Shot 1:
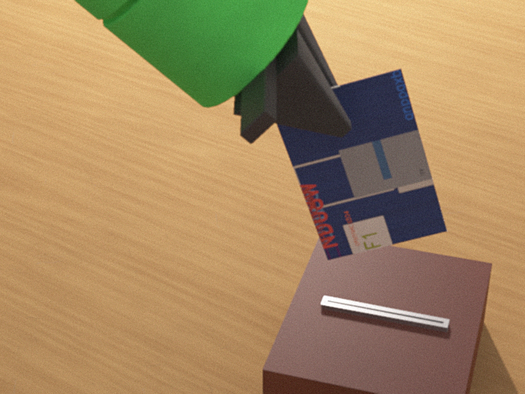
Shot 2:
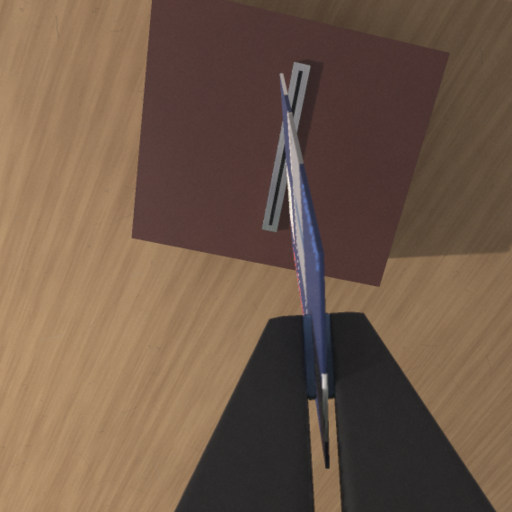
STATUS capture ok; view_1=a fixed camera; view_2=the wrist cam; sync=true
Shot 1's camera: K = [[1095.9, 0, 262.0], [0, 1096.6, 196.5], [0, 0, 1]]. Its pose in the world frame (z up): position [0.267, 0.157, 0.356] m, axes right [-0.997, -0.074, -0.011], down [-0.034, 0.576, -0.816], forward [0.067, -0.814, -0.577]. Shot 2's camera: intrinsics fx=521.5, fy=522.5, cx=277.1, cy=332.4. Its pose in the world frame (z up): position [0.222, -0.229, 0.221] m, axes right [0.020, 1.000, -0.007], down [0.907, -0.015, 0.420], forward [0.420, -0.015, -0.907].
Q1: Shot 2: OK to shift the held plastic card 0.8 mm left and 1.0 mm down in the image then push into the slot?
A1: No. That move goes the wrong way. Tilt the held plastic card's tail end 4° left and 17° up in the image, pivoting on its tip. Turn it 17° clockwise, as seen from its tail end. Shift the held plastic card 0.8 mm left and 1.0 mm up in the image. Then slide it straight in.
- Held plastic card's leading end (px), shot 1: (387, 245)
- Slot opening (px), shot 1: (384, 311)
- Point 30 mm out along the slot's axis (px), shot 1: (388, 260)
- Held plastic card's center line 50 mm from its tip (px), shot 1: (357, 157)
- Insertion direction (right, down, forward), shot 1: [0.01, 0.82, 0.58]
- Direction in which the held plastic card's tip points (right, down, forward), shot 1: [0.31, 0.75, 0.58]
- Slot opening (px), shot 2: (284, 152)
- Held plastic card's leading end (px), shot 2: (288, 170)
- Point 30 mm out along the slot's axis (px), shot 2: (285, 162)
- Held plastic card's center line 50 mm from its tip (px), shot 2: (304, 265)
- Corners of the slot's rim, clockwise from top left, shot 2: (298, 73), (302, 74), (272, 223), (269, 222)
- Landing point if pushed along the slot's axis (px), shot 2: (287, 155)
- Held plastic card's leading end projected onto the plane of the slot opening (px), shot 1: (382, 312)
